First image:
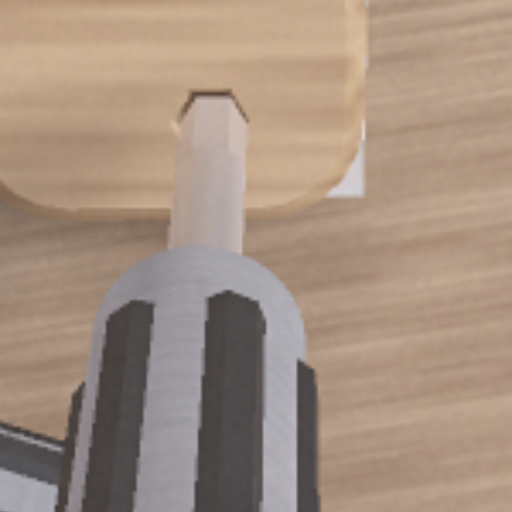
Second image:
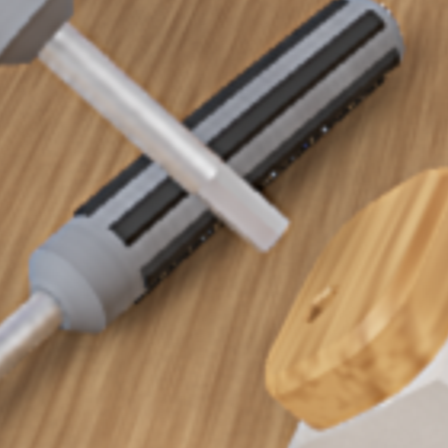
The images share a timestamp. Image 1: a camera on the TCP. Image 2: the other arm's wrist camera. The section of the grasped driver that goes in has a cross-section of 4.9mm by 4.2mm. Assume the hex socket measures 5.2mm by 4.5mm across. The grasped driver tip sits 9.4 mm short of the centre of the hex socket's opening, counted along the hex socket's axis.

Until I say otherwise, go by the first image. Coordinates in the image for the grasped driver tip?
[213, 123]

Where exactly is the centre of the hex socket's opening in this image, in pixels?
[209, 121]

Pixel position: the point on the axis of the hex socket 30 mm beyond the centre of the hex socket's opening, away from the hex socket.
[215, 270]

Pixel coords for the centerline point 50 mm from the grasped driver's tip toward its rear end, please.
[190, 460]

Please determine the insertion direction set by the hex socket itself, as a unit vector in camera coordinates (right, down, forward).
[0.00, -0.38, 0.93]

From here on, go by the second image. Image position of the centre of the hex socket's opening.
[320, 303]

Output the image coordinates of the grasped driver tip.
[276, 239]

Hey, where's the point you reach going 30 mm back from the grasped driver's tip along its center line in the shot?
[67, 53]

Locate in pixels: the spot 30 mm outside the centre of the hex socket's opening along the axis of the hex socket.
[120, 123]

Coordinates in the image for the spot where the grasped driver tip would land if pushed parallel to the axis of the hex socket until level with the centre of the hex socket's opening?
[337, 294]

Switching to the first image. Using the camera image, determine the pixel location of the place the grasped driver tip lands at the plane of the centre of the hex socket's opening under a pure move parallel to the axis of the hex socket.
[211, 82]

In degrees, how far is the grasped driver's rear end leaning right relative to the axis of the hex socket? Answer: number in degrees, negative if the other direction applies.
-2

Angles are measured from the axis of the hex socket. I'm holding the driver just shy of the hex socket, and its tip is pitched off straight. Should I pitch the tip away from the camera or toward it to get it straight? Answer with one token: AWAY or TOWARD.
AWAY

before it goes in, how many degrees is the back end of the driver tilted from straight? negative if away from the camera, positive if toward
-3°

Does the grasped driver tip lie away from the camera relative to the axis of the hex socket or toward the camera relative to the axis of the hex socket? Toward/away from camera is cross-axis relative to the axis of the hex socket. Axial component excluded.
toward

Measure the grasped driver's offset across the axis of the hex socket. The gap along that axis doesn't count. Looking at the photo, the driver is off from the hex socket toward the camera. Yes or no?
Yes
